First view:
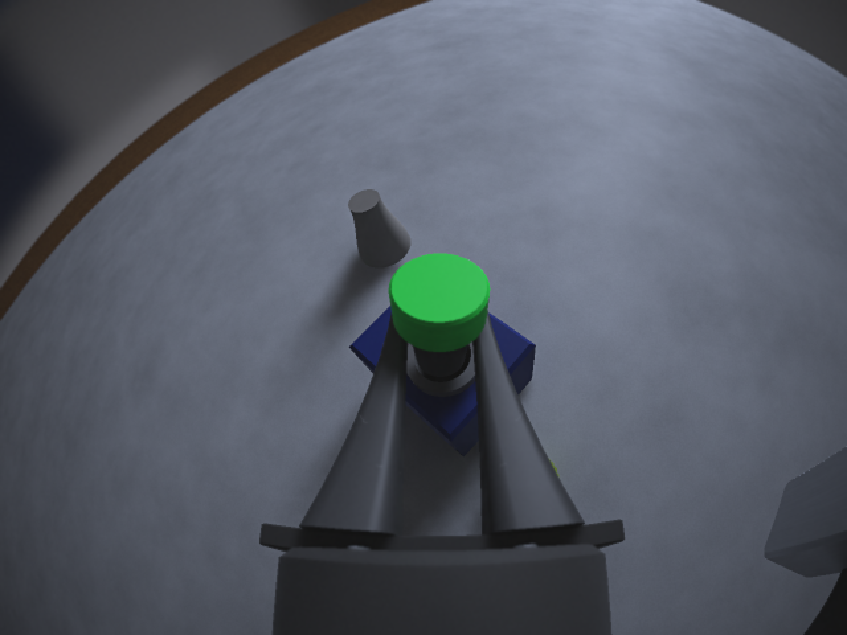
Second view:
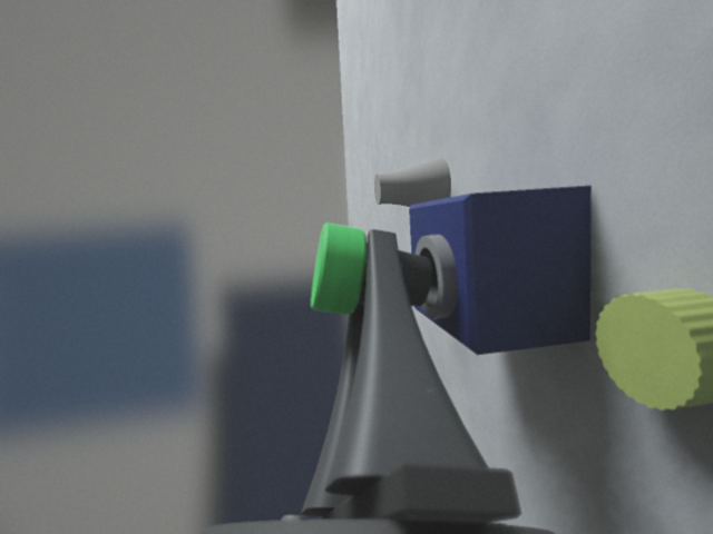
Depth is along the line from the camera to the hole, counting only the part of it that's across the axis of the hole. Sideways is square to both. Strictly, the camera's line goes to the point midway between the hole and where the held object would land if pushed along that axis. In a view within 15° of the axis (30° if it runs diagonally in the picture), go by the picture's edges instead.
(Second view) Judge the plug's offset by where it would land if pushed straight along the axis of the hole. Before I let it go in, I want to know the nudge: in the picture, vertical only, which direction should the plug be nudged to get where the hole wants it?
Up
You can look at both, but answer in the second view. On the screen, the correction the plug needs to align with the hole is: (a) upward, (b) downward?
(a) upward
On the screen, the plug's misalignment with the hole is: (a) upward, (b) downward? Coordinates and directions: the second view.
(b) downward
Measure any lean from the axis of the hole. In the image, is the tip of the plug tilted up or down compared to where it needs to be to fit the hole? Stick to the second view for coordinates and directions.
down
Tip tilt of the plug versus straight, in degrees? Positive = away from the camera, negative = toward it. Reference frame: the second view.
+3°
